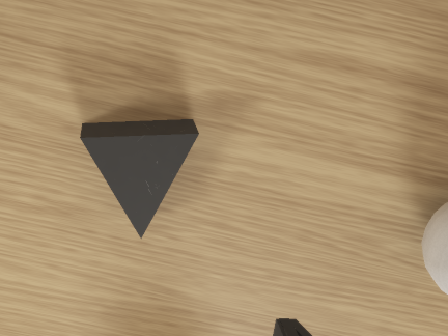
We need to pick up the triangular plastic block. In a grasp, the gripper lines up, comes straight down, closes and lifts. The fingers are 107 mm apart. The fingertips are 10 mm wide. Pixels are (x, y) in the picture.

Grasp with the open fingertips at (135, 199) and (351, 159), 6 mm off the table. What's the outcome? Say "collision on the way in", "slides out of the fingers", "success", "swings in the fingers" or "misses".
collision on the way in
